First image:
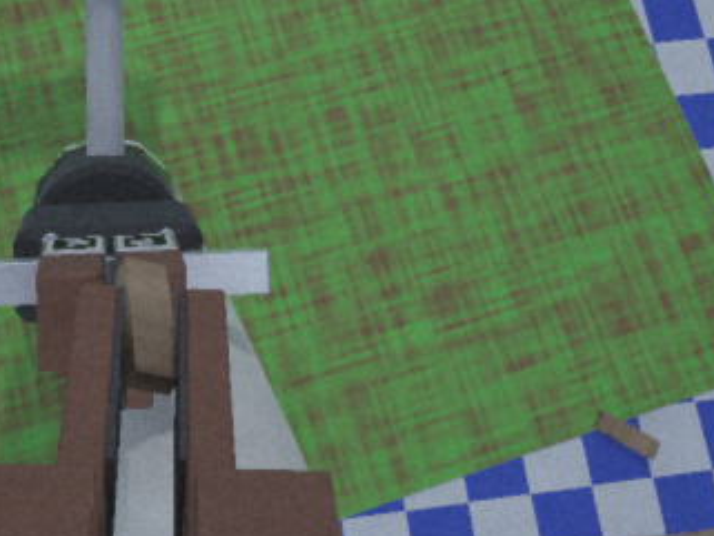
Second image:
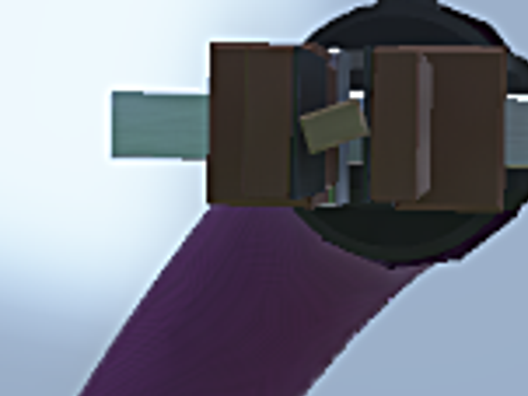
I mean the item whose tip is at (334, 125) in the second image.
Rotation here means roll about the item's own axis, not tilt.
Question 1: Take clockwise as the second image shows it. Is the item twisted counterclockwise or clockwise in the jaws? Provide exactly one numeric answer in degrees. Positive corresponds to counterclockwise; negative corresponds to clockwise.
20
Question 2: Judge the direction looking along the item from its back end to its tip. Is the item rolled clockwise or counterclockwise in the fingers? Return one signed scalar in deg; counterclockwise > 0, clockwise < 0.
-20
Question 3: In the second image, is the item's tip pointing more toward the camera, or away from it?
toward
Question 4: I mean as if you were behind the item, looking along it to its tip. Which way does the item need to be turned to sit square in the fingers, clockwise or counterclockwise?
counterclockwise
